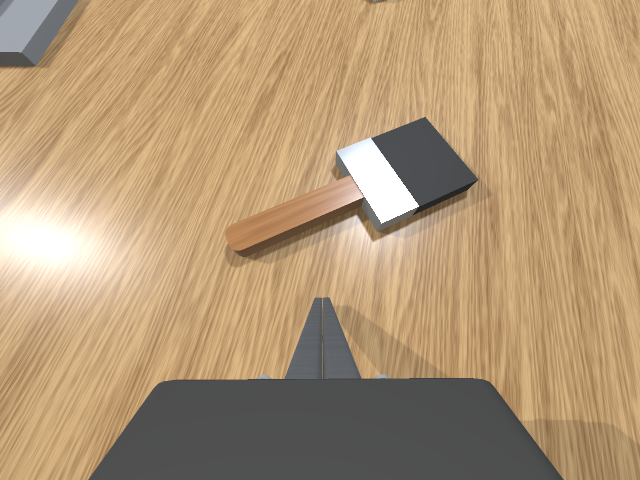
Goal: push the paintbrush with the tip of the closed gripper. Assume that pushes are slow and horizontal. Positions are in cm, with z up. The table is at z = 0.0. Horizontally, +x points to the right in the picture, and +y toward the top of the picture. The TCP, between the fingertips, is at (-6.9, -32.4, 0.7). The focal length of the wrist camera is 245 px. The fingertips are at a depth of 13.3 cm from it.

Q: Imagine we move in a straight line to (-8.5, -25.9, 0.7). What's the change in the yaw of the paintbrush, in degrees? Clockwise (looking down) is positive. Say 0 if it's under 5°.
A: 15

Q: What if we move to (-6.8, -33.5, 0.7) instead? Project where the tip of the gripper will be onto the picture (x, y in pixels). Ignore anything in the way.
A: (324, 321)

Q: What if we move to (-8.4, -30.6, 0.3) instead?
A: (297, 270)
